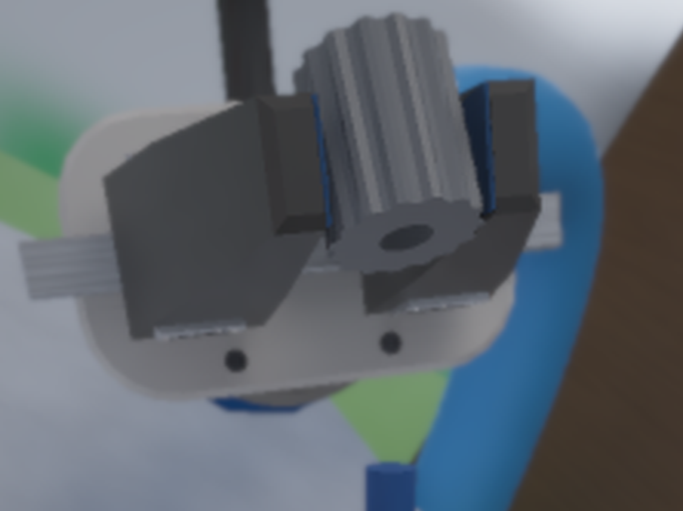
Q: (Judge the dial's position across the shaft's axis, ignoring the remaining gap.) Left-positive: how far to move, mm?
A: 1.7 mm
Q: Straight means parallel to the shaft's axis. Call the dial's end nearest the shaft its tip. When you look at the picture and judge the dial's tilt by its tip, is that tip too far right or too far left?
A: The tip is too far right.
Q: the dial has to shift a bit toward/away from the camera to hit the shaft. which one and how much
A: toward, 5.9 mm
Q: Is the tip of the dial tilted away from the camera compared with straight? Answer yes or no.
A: no
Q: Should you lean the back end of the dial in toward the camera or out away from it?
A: toward
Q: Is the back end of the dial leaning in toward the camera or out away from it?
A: away
